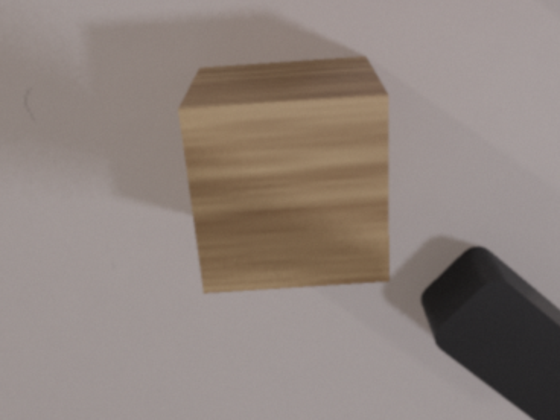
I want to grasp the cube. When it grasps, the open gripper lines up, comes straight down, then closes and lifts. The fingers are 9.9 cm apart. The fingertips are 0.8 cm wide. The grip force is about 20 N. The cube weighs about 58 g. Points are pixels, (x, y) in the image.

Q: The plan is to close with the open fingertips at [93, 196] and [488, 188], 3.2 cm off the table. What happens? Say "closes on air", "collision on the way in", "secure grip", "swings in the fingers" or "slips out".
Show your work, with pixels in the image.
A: Way in: clear.
The fingers overlap it by 1.4 cm from their tips.
Width at the pads: 4.5 cm
Once gripped, the pads press on it head-on.
Weight: about 58 g
Center of mass: [289, 168], 0.3 cm horizontally from the middle of where it's gripped
The pads can hold that.
Answer: secure grip
